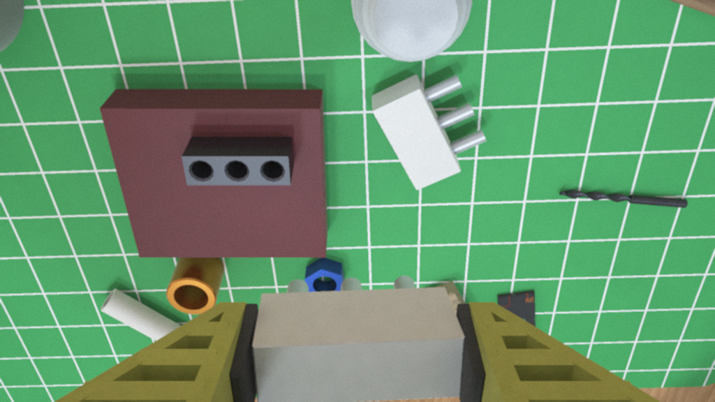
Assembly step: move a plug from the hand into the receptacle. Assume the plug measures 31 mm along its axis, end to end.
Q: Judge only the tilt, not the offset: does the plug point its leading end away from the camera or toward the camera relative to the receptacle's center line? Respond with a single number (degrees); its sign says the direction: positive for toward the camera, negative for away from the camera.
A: -13

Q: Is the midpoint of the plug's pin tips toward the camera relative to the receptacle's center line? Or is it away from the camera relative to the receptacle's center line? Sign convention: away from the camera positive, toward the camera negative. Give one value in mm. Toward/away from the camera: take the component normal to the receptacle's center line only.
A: -20

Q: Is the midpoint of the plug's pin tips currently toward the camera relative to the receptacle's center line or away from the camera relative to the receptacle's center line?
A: toward

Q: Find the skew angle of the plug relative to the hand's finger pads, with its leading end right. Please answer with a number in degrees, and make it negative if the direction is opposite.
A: -3

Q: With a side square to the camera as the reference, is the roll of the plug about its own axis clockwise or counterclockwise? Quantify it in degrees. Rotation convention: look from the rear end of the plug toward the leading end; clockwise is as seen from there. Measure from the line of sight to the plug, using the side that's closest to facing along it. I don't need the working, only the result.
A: clockwise, 4°

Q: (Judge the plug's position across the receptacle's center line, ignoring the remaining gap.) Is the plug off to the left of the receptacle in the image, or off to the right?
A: It's off to the right.
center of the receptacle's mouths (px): [236, 171]
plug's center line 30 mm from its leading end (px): [359, 370]
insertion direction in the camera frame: [0.00, -0.56, 0.83]
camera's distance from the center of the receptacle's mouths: 20.3 cm
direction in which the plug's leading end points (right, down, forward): [-0.06, -0.36, 0.93]
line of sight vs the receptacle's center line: 33°
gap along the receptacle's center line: 70 mm
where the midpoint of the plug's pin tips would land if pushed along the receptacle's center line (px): [353, 138]
